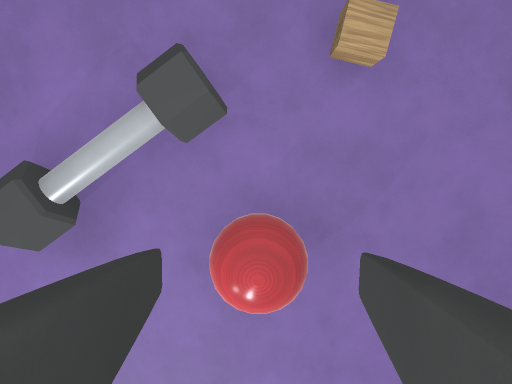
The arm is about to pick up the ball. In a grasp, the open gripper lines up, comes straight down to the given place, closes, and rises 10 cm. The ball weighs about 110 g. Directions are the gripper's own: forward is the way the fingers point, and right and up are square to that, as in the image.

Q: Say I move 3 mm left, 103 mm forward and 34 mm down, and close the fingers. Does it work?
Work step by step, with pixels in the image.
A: Open fingertips: (198, 265) and (313, 267)
Their height above the table: 40 mm
Way in: clear.
The fingers overlap it by 31 mm from their tips.
Width at the pads: 70 mm
Once gripped, the pads press on it about 10° from head-on.
Weight: about 110 g
Center of mass: (258, 262), 2 mm horizontally from the middle of where it's gripped
The pads can hold that.
Answer: Yes.

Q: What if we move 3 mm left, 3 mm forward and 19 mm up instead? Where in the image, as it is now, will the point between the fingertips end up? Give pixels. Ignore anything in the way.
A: (253, 224)

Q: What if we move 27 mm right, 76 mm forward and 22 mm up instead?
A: (305, 194)
